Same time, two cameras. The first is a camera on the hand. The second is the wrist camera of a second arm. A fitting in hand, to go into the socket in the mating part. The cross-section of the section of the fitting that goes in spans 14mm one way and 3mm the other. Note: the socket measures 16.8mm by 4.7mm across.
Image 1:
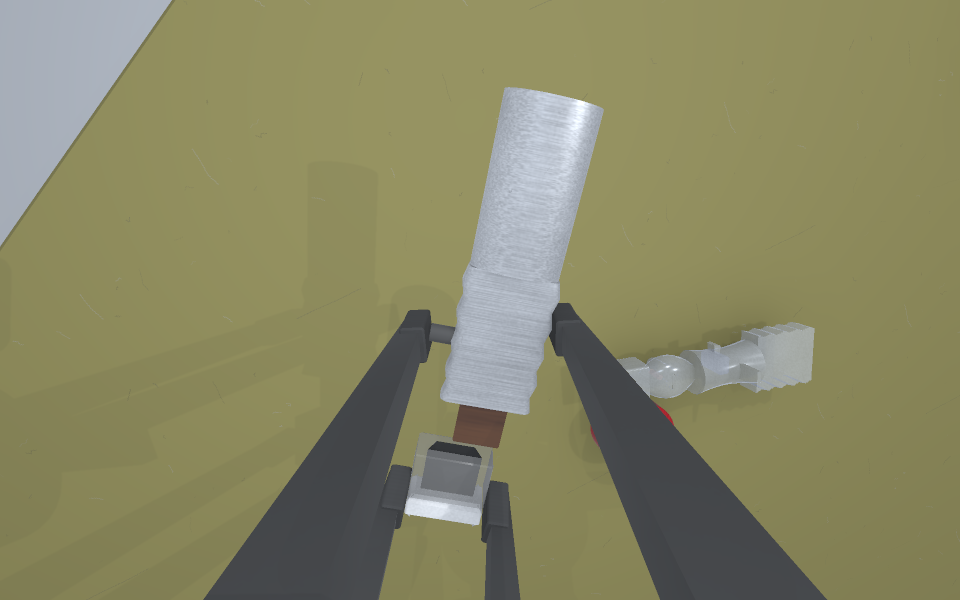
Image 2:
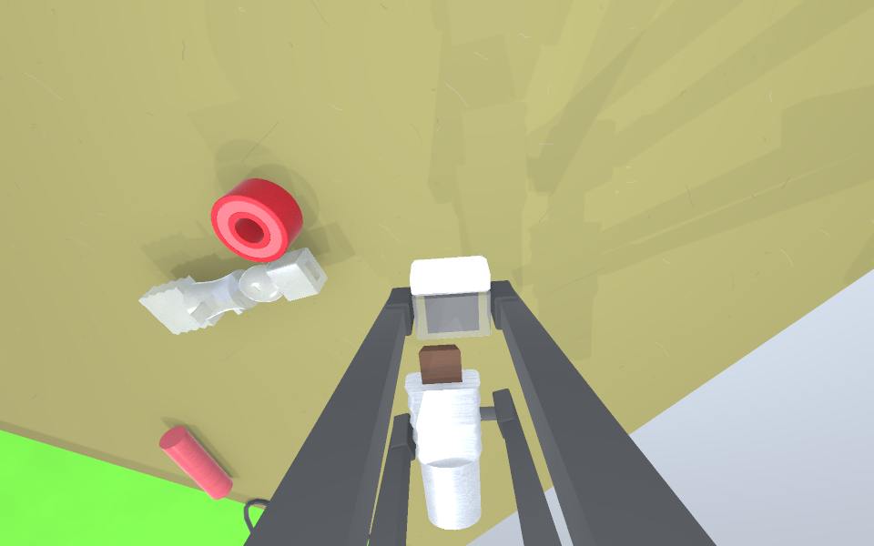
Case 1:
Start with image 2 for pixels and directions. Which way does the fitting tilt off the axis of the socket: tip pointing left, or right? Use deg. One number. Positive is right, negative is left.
0.0
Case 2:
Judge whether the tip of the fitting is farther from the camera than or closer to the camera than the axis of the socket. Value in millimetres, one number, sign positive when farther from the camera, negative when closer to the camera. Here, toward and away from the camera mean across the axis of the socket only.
-2.8
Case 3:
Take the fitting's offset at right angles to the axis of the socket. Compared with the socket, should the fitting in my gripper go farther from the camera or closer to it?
It should go farther from the camera.
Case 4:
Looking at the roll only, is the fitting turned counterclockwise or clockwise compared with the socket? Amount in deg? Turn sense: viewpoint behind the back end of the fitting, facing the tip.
0.6 degrees counterclockwise
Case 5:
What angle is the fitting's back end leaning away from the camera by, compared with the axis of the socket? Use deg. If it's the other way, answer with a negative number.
0.0
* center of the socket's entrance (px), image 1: (455, 448)
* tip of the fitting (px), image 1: (475, 441)
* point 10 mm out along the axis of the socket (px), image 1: (461, 421)
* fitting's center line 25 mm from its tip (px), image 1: (492, 368)
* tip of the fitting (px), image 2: (439, 347)
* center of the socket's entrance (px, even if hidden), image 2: (453, 327)
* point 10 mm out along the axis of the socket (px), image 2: (454, 350)
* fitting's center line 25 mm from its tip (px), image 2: (444, 401)
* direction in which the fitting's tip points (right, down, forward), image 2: [-0.07, -0.87, -0.48]
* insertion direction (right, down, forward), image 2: [-0.07, -0.87, -0.48]
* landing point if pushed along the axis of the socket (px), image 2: (438, 333)
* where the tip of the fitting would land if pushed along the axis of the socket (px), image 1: (471, 457)
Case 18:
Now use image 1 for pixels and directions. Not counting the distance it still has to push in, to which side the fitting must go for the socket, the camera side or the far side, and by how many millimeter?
To the far side, 2.4 mm.
